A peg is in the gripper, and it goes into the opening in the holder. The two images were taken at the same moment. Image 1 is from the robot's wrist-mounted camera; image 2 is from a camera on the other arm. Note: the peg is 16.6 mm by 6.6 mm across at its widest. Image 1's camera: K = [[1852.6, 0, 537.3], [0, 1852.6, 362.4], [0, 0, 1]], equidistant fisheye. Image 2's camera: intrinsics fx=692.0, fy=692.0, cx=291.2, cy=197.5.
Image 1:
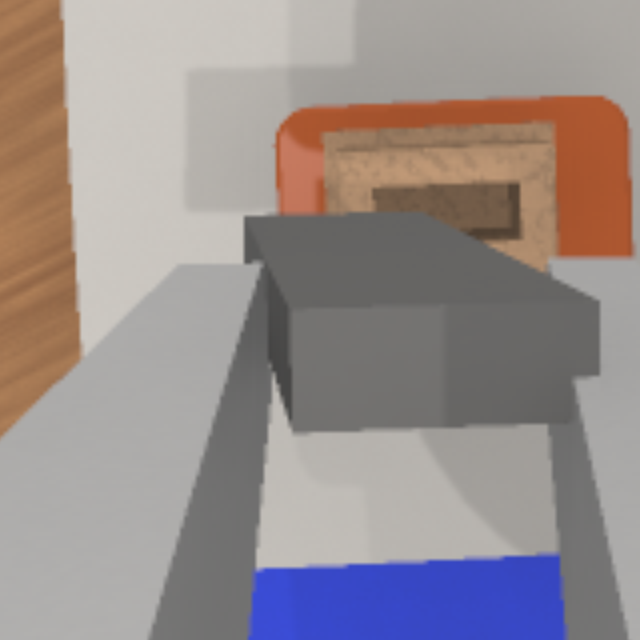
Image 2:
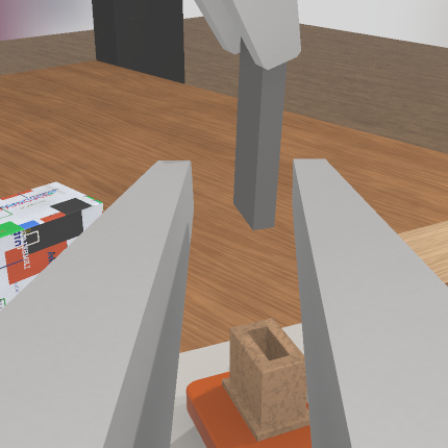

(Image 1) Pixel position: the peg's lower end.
(332, 248)

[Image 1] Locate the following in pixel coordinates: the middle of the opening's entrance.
(447, 213)

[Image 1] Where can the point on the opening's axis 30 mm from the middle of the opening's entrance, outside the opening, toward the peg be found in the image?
(458, 234)

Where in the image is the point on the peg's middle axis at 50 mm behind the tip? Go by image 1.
(391, 309)

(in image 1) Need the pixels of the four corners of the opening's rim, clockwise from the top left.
(372, 187), (519, 181), (521, 240), (375, 247)

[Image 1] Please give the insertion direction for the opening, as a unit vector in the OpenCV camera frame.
[-0.08, -0.15, 0.99]

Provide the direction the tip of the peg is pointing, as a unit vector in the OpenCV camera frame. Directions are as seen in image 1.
[-0.19, -0.14, 0.97]

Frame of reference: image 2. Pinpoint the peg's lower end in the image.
(253, 215)

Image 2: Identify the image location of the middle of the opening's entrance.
(267, 342)

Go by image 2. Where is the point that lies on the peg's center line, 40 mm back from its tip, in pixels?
(260, 87)

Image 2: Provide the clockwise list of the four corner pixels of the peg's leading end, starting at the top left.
(233, 203), (253, 200), (274, 227), (253, 230)

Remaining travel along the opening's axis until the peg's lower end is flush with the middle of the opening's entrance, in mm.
37.8 mm

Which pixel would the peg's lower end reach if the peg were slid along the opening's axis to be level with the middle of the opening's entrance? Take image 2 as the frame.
(251, 322)

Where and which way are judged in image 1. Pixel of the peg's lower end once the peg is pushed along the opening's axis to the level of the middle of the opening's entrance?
(341, 219)

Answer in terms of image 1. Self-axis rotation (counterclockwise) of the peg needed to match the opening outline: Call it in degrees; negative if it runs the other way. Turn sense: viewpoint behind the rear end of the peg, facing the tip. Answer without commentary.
+2

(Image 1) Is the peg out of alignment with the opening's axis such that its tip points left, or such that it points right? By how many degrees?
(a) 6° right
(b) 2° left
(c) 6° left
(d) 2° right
c

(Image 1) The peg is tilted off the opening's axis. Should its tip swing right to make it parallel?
Yes

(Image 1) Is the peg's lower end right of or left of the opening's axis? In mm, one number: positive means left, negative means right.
+12.1

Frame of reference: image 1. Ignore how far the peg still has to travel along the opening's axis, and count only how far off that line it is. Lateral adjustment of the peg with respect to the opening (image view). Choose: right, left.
Right

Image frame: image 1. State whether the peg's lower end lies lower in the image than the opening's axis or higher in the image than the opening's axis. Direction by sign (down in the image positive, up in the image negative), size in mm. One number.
+0.5

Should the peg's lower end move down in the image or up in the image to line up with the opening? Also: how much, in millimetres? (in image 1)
Up, 0.5 mm

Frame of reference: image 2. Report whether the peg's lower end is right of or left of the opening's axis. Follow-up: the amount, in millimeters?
Left, 5.1 mm
